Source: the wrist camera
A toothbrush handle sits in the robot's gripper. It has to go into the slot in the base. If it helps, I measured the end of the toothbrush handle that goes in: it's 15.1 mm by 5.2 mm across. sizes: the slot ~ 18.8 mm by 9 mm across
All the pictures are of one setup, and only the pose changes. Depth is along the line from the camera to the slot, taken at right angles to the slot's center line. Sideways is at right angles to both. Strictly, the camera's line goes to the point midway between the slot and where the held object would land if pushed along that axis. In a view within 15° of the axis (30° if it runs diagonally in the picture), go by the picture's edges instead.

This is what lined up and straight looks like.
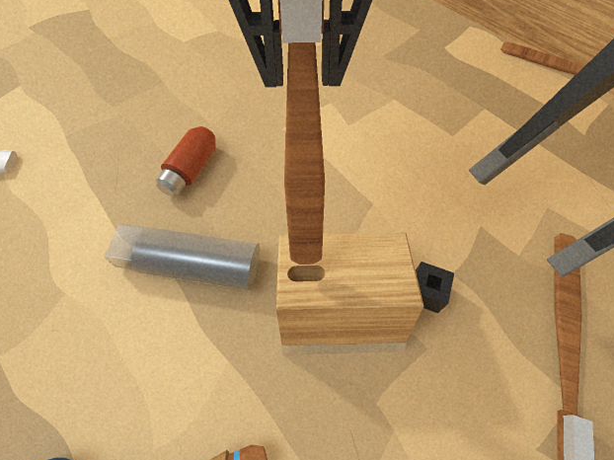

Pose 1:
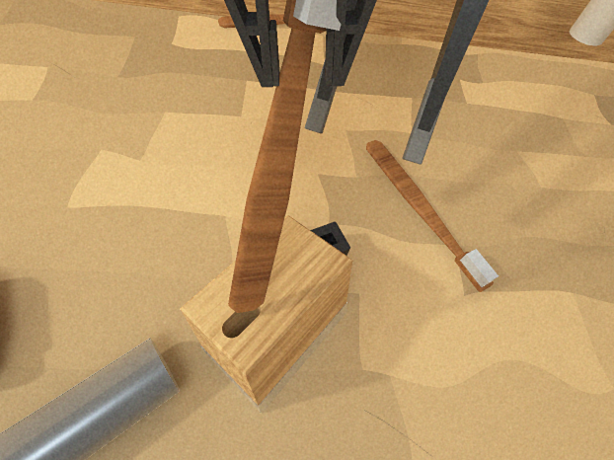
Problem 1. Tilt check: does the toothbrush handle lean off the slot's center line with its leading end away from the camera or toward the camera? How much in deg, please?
Toward, 10°
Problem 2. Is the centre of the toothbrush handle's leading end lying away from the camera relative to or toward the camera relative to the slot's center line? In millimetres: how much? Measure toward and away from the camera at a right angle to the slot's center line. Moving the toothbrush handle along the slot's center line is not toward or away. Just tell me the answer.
0 mm
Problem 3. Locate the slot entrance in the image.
(241, 318)
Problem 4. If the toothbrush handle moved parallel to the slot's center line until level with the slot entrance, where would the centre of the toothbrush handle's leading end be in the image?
(247, 315)

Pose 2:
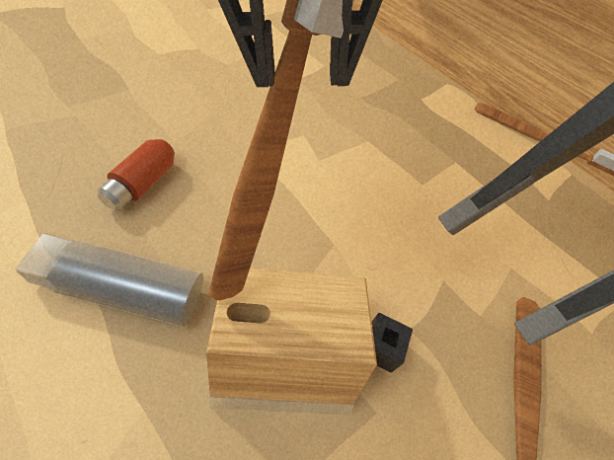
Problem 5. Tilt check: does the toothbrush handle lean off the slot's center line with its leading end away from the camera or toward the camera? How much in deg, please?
Toward, 6°
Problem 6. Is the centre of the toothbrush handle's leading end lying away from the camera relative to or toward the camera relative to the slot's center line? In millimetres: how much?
Away, 4 mm
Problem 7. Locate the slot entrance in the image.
(248, 312)
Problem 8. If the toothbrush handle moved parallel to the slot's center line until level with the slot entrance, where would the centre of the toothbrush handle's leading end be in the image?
(224, 304)

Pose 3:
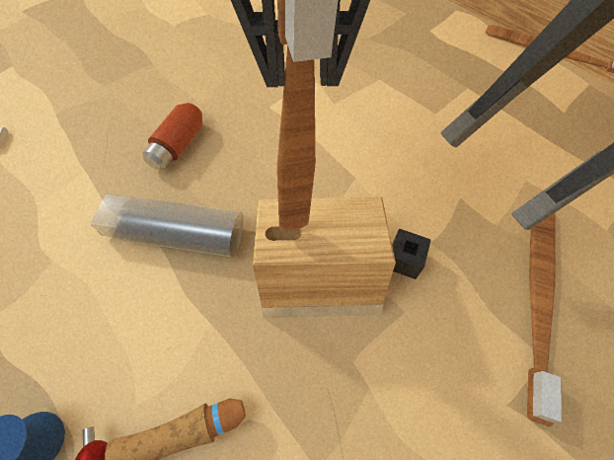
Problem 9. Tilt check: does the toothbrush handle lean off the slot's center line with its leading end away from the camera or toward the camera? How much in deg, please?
Away, 12°
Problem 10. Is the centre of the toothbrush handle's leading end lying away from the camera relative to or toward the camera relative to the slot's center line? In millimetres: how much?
0 mm
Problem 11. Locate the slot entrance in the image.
(283, 233)
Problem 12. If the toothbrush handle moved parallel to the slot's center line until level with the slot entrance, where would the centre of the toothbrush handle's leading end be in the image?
(294, 232)
